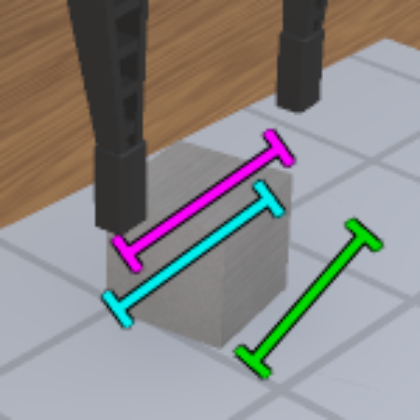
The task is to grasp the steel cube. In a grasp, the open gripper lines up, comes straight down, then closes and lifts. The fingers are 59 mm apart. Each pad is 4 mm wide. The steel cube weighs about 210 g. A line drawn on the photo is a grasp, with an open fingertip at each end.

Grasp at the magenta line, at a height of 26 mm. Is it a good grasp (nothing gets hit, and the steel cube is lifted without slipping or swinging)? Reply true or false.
true
